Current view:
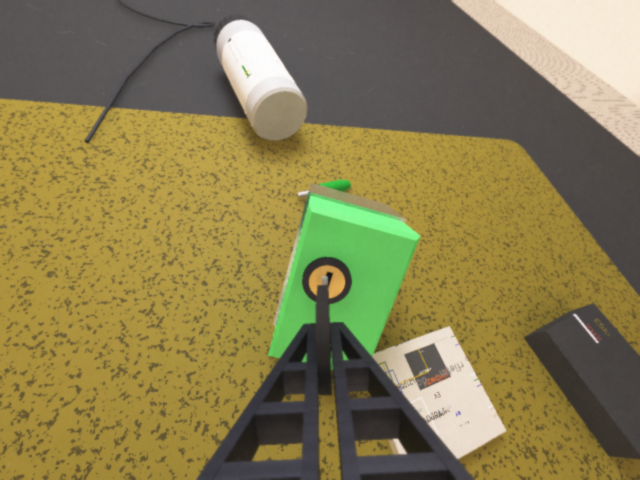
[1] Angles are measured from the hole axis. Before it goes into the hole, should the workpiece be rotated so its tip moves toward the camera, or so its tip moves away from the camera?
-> It should be rotated so its tip moves toward the camera.
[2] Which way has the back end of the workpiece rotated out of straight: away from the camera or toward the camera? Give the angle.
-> Toward the camera, 3°
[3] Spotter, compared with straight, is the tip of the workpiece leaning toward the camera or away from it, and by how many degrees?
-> Away from the camera, 3°
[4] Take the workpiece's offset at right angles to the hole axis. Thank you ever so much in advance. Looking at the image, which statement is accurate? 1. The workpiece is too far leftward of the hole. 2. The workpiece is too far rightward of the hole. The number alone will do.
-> 1
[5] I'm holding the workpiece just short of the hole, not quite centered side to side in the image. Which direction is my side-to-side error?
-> Leftward.
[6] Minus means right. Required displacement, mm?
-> -1 mm
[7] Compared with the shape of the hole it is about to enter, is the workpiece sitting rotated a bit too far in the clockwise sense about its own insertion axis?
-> No
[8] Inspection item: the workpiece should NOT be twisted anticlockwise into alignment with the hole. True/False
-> True
